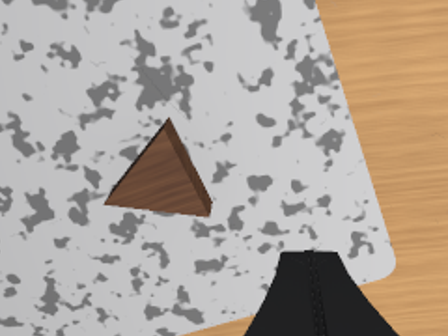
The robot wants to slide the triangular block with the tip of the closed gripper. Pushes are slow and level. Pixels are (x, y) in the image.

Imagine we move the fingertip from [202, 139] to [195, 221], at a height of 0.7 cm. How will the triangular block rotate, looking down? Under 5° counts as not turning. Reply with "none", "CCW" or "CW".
CW
